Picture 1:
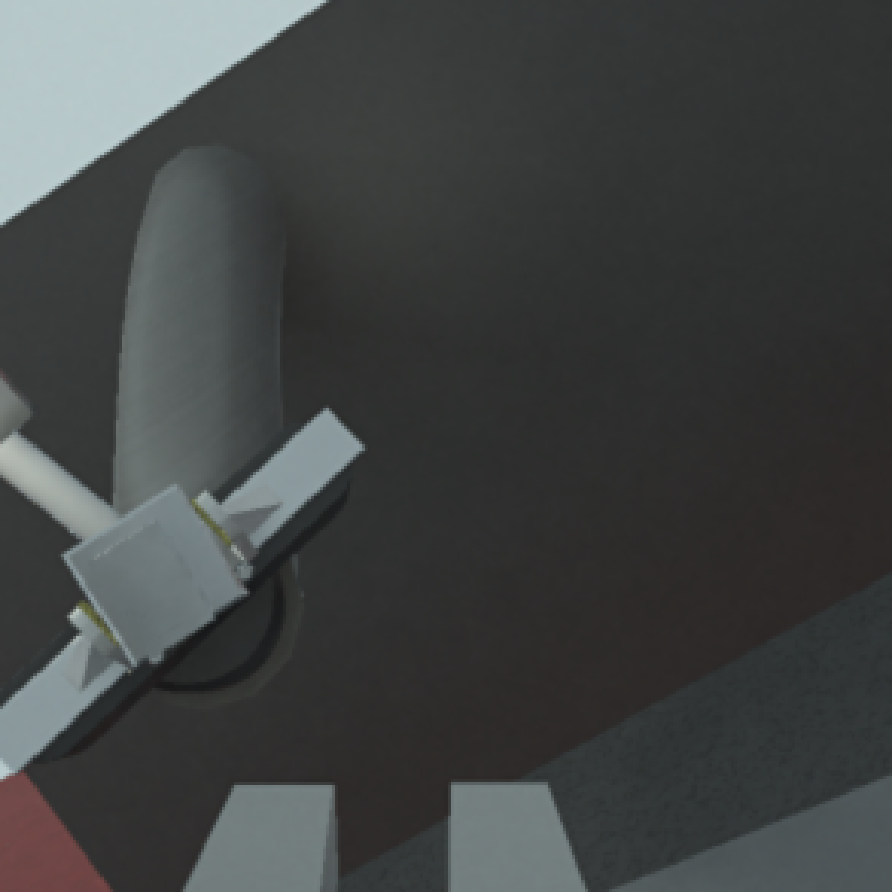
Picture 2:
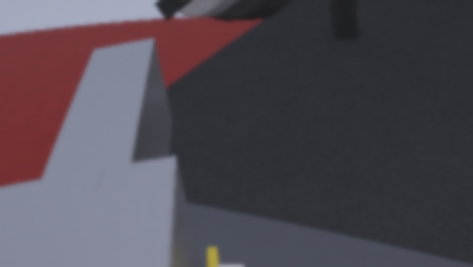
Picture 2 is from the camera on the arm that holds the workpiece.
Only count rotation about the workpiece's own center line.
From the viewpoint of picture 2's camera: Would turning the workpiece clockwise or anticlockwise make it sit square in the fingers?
Clockwise
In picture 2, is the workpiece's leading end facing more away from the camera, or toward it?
Away
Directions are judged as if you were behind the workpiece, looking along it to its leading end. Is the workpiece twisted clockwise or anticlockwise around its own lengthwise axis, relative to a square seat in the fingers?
Anticlockwise
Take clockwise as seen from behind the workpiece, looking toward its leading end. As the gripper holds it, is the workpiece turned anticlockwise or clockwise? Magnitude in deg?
Anticlockwise, 11 deg
